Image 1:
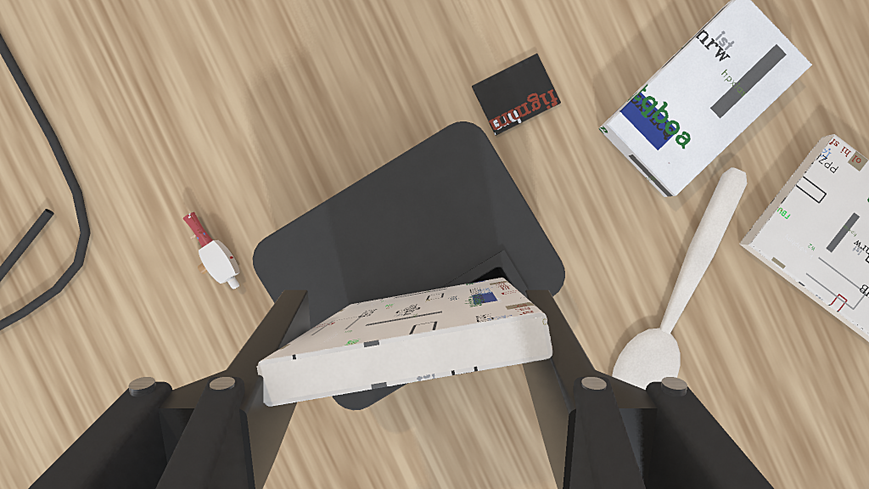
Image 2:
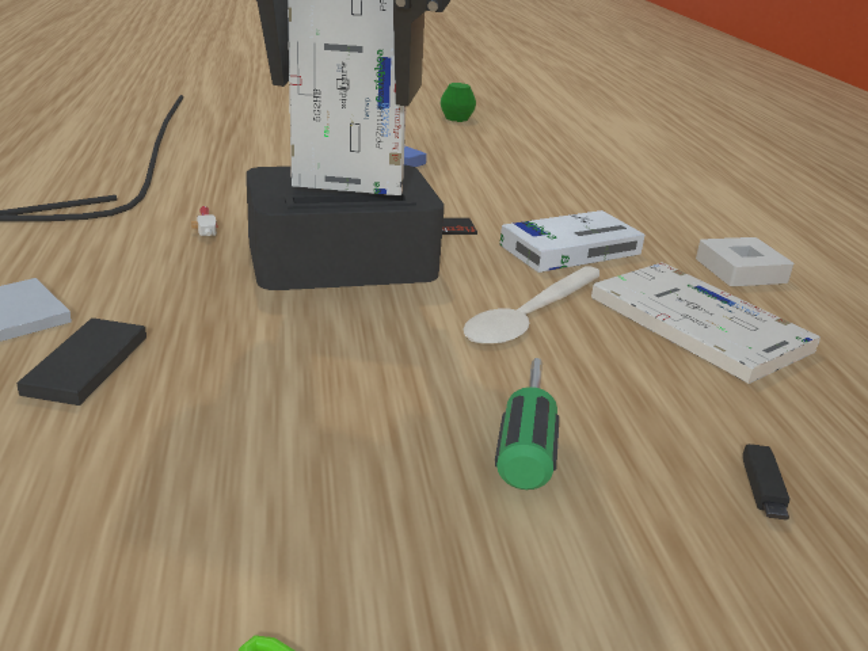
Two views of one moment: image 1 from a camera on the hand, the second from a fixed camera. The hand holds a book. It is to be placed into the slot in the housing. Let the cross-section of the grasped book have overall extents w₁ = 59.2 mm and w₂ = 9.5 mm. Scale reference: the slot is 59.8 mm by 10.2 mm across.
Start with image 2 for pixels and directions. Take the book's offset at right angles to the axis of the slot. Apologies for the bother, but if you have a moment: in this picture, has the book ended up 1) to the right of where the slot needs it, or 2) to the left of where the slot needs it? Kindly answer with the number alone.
2
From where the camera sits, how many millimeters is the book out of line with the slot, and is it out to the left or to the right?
2 mm, to the left
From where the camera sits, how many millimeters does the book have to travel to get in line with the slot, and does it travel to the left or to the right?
2 mm, to the right
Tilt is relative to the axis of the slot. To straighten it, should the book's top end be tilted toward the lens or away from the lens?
Toward the lens, 2 degrees.
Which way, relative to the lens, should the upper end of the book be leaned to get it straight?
Toward the lens
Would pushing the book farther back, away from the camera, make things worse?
Yes
